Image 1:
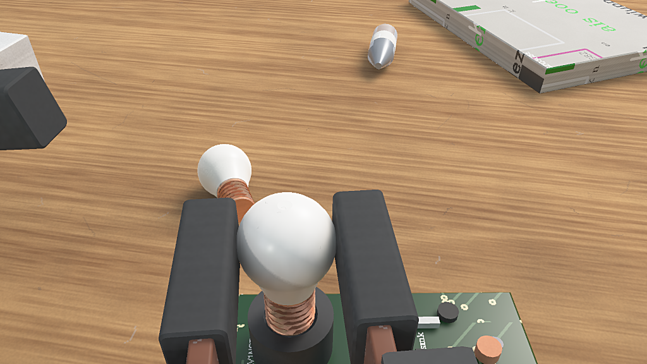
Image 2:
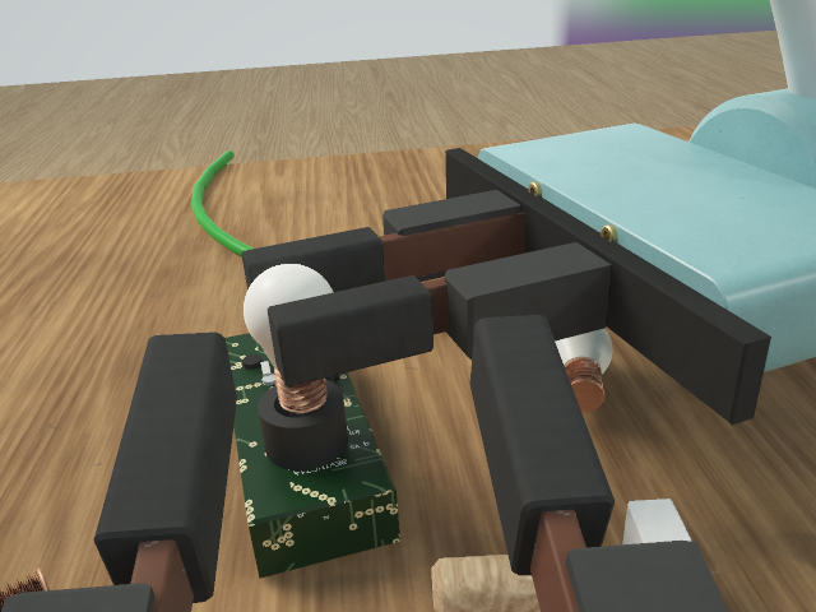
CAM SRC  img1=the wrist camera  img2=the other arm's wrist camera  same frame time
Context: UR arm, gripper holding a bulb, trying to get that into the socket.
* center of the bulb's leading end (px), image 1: (290, 316)
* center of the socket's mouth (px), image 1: (290, 314)
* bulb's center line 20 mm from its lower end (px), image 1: (287, 259)
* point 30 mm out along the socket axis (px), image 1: (286, 223)
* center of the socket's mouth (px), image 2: (300, 401)
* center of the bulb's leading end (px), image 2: (303, 400)
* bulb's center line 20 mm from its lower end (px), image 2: (293, 329)
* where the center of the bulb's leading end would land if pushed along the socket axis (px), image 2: (303, 400)
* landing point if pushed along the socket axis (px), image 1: (290, 316)
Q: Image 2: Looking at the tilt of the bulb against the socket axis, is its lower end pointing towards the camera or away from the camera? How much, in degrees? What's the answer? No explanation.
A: 0°
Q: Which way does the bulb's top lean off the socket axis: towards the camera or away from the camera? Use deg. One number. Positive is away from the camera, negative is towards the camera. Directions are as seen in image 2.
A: 0
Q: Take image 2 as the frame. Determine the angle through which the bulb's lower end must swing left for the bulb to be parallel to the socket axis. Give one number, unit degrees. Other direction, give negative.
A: 0
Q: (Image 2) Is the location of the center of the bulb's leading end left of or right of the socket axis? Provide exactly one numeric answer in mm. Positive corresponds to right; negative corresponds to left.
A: +0.8
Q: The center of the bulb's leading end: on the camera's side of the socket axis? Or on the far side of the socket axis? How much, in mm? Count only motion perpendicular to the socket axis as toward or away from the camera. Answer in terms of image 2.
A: 0.1 mm to the far side
